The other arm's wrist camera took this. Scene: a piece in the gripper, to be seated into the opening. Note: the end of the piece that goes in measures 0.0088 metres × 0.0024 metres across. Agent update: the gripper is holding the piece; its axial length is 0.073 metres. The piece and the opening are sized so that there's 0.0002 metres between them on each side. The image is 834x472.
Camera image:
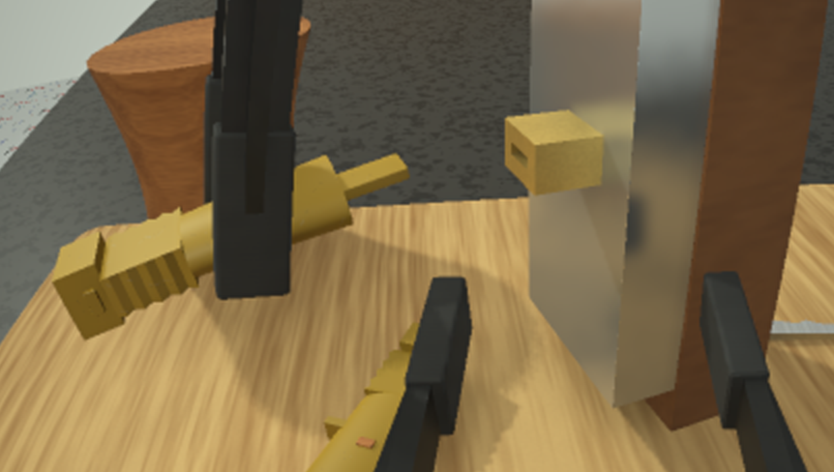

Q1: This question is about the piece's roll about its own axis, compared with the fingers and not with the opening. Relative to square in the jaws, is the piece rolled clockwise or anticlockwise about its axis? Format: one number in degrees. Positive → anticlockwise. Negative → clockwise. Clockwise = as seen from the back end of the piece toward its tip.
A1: 1.0

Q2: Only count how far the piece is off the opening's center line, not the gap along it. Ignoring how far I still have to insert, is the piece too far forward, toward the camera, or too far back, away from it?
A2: It's too far back.

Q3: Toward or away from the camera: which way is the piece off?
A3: Away from the camera

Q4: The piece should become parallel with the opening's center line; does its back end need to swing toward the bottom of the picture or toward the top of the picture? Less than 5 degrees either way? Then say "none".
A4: up

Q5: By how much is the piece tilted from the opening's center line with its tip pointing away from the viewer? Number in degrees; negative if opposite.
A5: -1.2
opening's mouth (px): (519, 155)
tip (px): (403, 165)
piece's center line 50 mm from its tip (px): (171, 252)
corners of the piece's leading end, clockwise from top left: (396, 153), (407, 167), (410, 177), (399, 163)
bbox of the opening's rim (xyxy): [511, 141, 527, 169]
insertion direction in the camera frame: [0.89, -0.18, 0.41]
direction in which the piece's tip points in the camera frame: [0.86, -0.35, 0.36]
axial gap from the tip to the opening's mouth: 23.7 mm
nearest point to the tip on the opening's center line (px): (407, 172)
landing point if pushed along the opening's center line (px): (513, 148)
